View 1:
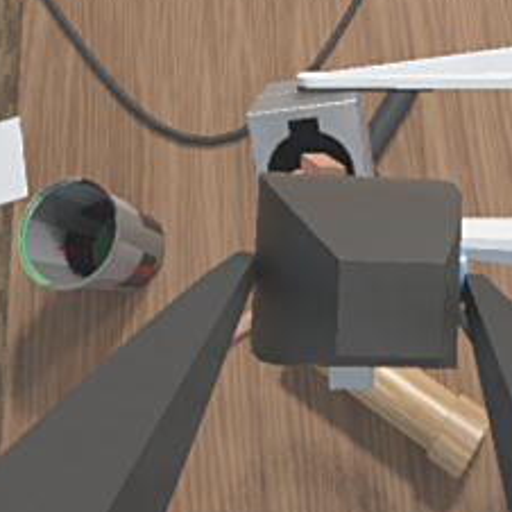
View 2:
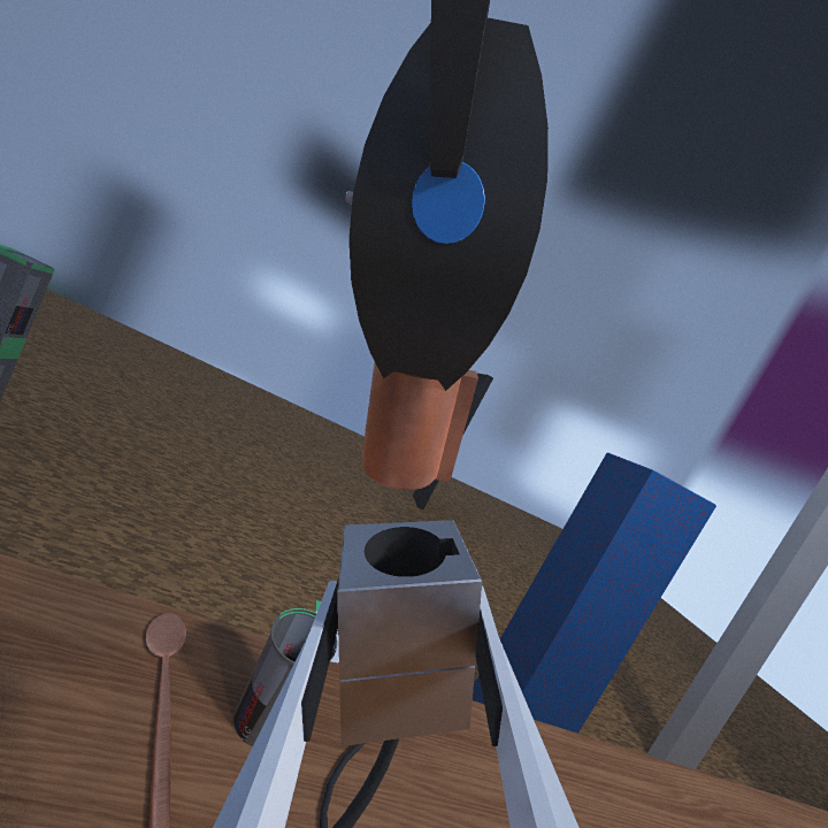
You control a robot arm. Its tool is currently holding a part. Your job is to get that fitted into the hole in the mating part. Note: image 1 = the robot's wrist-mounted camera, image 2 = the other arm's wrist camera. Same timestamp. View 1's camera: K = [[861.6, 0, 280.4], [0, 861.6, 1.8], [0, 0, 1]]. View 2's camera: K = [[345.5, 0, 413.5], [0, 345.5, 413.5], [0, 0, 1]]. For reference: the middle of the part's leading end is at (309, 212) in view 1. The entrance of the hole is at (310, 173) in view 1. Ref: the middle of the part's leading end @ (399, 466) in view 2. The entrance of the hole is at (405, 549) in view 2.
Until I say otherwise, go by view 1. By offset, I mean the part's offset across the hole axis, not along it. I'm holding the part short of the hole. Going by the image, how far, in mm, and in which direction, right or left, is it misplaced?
2.0 mm, right

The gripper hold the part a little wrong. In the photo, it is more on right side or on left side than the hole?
Right side

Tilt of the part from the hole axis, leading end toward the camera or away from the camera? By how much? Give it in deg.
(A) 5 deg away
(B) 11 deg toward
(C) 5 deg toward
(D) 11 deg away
D

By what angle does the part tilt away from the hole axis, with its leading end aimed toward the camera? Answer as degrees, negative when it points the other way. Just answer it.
-11

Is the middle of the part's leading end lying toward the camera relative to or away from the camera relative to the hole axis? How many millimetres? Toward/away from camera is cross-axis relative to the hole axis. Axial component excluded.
Away, 1.5 mm

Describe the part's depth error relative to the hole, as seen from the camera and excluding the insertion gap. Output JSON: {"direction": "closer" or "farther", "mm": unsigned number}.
{"direction": "farther", "mm": 1.5}

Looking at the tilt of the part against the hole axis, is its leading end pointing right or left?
Left

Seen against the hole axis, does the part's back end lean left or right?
Right

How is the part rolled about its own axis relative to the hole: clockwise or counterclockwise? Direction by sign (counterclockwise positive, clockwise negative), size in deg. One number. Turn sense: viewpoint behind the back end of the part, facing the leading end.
-12

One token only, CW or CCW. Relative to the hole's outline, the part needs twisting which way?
CCW
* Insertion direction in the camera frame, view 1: [0.11, -0.07, 0.99]
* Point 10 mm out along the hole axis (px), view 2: (406, 516)
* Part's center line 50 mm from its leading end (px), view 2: (439, 257)
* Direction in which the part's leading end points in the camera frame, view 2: [-0.18, 0.89, 0.42]
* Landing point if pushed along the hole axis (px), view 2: (398, 552)
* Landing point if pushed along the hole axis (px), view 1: (317, 181)
